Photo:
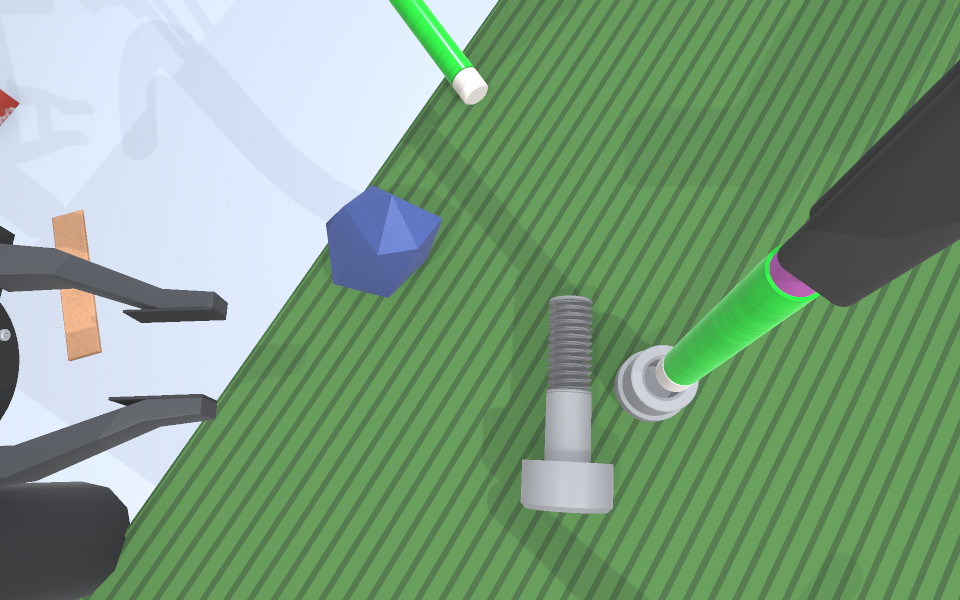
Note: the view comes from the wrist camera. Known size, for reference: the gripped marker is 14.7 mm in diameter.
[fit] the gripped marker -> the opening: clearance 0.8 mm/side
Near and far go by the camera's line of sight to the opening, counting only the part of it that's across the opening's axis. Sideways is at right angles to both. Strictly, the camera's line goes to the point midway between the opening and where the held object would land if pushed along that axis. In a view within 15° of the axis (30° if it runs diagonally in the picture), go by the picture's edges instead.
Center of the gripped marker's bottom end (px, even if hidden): (673, 374)
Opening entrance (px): (665, 377)
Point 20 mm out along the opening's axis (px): (677, 370)
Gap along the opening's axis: 12.6 mm
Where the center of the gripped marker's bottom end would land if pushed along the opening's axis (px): (666, 378)
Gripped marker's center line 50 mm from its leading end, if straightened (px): (711, 352)

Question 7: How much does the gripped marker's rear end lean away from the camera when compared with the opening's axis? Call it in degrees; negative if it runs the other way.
+4.0

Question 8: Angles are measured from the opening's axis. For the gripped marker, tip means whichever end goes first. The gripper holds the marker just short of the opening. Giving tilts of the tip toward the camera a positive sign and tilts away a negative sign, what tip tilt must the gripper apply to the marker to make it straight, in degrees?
-4.0°

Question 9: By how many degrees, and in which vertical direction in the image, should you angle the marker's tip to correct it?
3.3° up

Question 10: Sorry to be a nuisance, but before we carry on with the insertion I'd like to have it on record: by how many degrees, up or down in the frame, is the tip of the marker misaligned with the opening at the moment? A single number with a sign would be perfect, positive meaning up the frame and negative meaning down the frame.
-3.3°

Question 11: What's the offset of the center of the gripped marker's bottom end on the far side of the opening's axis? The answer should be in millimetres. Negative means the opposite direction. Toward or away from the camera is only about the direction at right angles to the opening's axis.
+0.3
